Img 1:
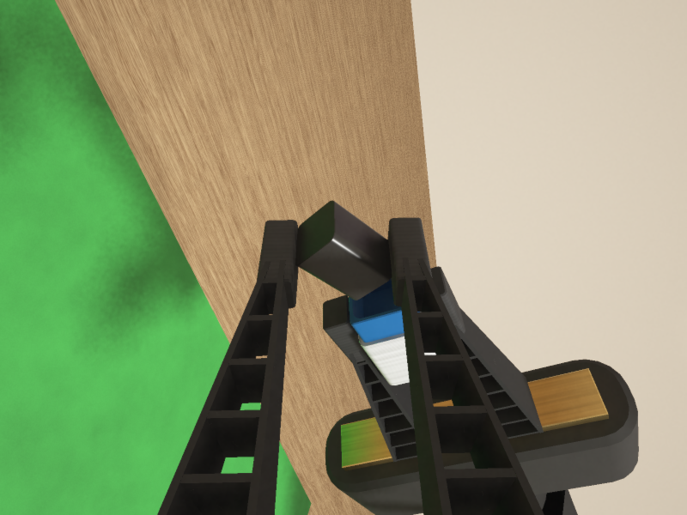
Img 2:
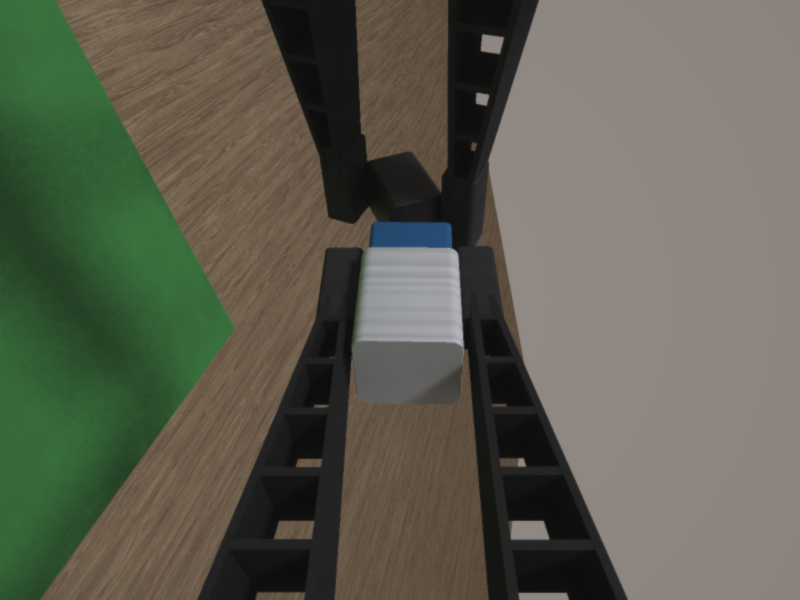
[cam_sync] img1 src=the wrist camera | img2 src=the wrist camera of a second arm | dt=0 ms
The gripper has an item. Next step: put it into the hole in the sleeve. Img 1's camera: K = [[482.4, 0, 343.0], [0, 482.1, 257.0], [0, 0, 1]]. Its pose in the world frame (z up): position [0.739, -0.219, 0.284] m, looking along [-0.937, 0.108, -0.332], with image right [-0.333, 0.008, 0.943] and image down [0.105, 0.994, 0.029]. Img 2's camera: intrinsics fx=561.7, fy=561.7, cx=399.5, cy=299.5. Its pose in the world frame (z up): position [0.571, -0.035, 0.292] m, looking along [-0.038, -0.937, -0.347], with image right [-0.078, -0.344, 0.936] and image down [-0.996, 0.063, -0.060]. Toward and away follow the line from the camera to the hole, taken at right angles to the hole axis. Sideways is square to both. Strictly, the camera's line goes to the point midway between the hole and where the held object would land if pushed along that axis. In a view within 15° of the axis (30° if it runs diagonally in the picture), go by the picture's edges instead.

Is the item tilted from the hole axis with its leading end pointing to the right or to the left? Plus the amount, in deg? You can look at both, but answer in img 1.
right, 21°

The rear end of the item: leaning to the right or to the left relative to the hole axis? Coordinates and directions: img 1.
left

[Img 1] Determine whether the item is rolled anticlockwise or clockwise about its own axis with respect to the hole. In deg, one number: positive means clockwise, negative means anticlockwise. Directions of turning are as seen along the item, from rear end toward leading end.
1

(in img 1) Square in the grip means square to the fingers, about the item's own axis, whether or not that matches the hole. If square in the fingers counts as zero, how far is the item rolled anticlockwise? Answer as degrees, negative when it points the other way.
1

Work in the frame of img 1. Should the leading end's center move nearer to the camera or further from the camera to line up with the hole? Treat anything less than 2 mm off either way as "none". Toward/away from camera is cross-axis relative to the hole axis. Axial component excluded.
none

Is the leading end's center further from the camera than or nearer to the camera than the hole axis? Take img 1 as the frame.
nearer
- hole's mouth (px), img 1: [377, 291]
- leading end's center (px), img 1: [371, 269]
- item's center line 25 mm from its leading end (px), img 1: [315, 232]
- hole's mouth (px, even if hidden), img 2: [411, 251]
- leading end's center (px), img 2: [418, 224]
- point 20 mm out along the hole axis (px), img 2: [412, 208]
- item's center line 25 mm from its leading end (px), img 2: [390, 179]
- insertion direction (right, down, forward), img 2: [-0.03, 0.73, -0.68]
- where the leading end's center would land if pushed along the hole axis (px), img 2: [418, 250]
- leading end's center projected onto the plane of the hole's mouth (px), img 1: [383, 290]
